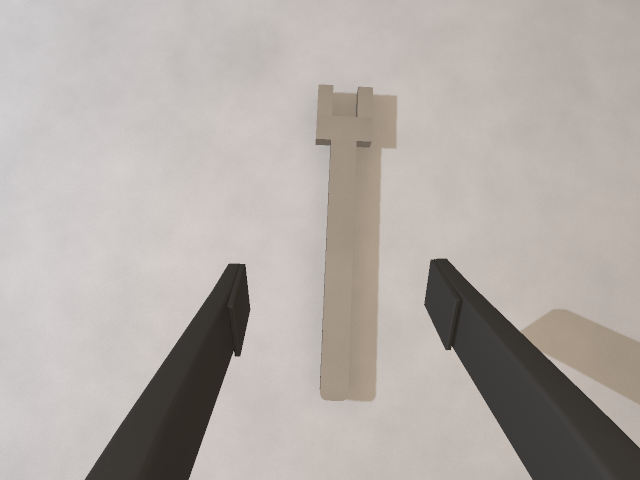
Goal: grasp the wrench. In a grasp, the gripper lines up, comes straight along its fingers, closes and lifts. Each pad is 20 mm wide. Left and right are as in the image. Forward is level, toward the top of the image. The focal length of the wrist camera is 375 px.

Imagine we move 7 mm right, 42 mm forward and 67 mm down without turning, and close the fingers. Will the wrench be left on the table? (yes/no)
no

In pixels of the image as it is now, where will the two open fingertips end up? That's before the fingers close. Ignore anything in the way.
(282, 213) and (399, 210)
